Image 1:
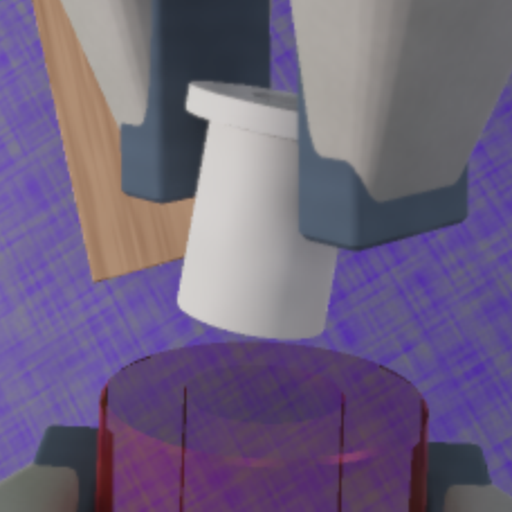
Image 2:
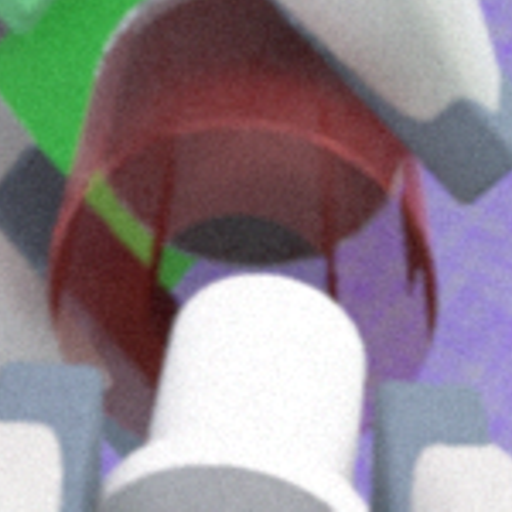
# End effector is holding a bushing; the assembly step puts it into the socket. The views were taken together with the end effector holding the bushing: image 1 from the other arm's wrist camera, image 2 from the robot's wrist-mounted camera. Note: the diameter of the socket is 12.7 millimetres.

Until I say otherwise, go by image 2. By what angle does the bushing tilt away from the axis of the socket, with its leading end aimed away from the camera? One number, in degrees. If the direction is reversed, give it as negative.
-7

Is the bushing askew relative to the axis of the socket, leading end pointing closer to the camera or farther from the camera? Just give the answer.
closer

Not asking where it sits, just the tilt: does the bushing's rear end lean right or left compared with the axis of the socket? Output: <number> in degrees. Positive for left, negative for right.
5

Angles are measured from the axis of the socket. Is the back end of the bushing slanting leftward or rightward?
It slants leftward.

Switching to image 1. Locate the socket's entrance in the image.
[264, 392]

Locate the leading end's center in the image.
[250, 312]

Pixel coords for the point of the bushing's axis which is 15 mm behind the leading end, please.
[284, 127]

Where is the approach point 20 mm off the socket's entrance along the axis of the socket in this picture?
[273, 136]

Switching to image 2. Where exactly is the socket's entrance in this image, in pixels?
[240, 301]

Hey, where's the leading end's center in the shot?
[267, 356]

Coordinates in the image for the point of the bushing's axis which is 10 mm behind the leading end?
[247, 479]

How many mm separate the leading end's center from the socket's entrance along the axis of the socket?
6 mm

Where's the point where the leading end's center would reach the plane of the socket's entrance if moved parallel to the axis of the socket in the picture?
[268, 302]

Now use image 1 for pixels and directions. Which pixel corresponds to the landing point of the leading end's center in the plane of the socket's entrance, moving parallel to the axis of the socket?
[248, 385]

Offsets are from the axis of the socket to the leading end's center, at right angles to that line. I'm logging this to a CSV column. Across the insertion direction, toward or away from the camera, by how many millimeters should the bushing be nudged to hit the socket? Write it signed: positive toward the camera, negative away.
1

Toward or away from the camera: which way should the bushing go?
Toward the camera
